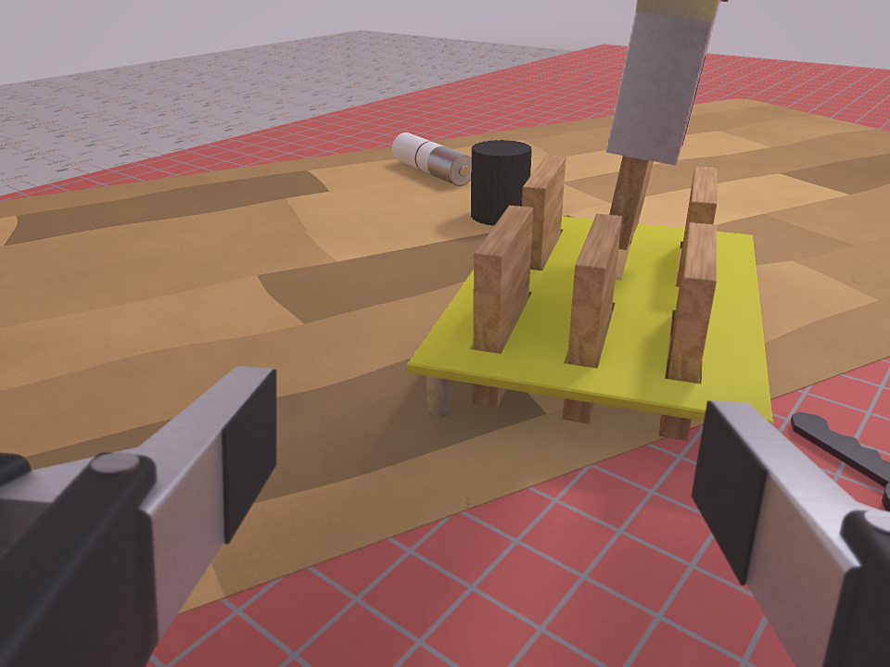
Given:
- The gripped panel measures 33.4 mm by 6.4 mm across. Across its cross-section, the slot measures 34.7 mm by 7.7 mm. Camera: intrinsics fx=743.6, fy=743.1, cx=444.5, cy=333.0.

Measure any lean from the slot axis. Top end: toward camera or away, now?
away

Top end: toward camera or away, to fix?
toward

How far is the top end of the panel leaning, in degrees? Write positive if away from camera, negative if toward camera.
+7.5°

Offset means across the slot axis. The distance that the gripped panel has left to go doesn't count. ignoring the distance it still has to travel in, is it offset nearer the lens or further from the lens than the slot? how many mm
nearer the lens, 14 mm

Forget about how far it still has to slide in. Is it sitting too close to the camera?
Yes

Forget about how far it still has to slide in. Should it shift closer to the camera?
No

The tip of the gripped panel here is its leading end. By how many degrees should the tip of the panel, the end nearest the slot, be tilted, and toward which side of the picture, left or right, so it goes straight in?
6.8° to the right

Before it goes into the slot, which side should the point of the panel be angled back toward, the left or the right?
It should be angled back toward the right.

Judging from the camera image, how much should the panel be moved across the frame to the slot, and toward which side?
1 mm toward the left

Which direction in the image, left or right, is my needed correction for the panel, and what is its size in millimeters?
Left, 1 mm
